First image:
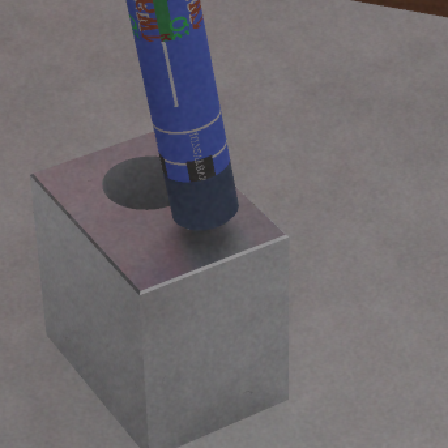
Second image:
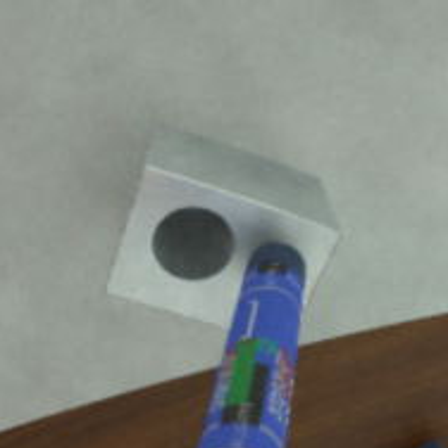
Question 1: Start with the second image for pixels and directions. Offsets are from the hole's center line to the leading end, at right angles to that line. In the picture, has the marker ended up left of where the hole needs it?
No
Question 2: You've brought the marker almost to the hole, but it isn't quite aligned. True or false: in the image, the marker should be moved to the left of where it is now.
True
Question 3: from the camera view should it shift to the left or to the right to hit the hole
to the left
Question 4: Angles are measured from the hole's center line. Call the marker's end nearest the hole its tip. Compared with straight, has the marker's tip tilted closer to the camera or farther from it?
Closer to the camera.
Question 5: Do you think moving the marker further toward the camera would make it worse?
No
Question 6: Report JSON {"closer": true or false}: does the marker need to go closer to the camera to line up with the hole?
{"closer": true}
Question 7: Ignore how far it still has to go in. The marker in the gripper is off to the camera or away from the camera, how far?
Away from the camera, 5.4 mm.
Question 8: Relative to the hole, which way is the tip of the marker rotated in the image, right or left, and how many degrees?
Right, 9 degrees
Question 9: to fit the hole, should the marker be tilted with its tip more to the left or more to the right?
left
